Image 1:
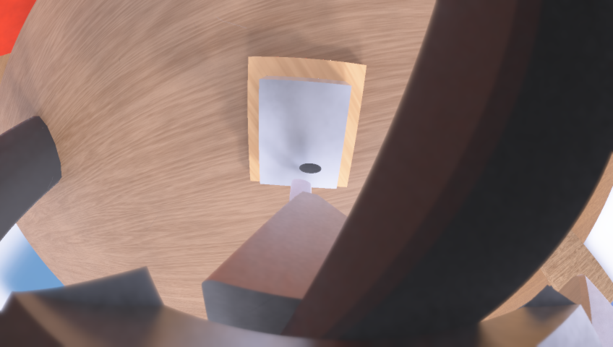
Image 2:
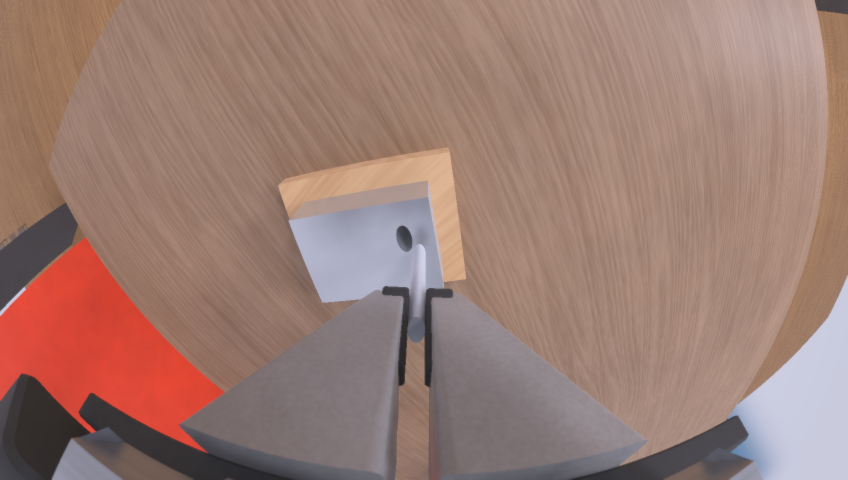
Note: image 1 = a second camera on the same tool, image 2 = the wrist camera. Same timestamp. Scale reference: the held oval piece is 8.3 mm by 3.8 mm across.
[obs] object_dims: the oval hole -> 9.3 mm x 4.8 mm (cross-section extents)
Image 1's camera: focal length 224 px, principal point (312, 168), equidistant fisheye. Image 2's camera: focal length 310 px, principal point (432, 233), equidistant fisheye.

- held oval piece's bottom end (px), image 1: (301, 183)
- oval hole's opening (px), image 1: (310, 168)
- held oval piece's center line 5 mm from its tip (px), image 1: (301, 190)
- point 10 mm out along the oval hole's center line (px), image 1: (310, 180)
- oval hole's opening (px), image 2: (404, 239)
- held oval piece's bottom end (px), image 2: (419, 256)
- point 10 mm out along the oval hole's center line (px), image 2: (402, 256)
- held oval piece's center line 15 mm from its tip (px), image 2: (417, 288)
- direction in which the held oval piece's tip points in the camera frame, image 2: [-0.01, -0.48, 0.88]
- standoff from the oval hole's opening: 5.6 mm
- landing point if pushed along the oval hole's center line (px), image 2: (419, 246)
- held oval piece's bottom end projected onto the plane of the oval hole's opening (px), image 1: (301, 176)

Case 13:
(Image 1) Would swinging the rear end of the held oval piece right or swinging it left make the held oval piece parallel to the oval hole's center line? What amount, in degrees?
0 deg

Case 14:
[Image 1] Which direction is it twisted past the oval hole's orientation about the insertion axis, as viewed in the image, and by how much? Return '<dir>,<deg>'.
clockwise,12

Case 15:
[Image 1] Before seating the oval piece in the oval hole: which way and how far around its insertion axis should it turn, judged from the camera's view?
counterclockwise 12°

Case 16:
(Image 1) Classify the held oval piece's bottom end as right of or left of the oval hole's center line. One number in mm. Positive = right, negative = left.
-3.5

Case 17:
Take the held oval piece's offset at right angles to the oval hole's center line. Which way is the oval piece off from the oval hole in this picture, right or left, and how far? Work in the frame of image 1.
Left, 3.5 mm

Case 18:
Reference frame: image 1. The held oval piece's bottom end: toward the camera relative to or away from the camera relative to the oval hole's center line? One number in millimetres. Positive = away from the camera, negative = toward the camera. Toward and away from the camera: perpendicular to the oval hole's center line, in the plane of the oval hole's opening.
+3.9

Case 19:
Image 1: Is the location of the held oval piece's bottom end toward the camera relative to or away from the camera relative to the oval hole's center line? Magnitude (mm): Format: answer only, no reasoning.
3.9 mm away
